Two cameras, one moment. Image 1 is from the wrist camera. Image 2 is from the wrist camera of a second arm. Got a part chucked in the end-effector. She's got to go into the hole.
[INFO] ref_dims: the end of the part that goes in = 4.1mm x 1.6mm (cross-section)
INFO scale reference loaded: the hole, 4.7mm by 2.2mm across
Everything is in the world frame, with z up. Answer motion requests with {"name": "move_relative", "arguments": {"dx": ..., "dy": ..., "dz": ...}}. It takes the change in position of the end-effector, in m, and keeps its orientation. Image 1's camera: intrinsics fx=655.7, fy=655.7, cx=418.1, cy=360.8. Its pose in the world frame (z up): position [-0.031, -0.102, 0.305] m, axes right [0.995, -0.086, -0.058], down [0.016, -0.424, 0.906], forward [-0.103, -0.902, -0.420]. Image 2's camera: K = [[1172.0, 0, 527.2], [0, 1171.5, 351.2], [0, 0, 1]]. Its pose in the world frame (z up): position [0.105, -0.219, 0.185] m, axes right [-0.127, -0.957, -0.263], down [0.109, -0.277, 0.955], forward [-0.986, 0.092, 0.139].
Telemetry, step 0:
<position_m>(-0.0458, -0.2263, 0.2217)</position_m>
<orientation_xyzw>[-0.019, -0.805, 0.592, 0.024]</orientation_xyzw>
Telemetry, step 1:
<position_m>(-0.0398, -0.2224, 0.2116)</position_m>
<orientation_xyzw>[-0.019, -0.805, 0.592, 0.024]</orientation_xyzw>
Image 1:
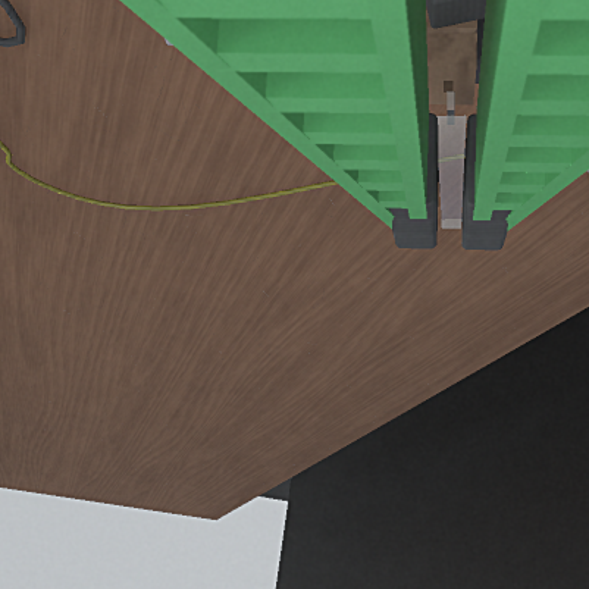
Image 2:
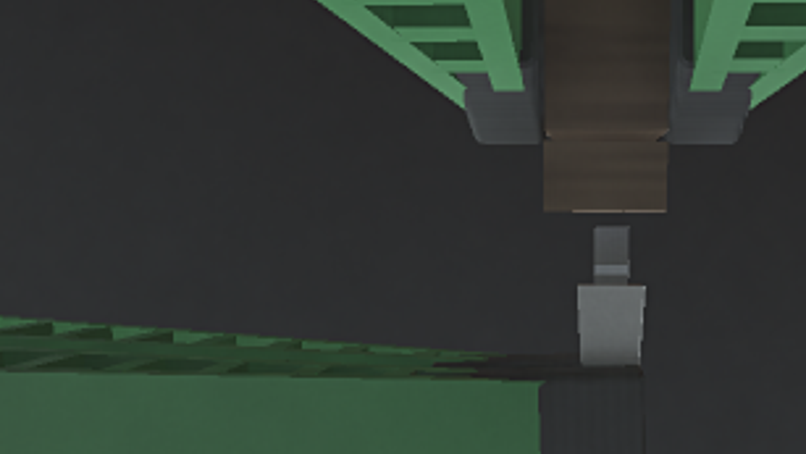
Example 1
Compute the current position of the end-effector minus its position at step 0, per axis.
(0.0060, 0.0039, -0.0101)
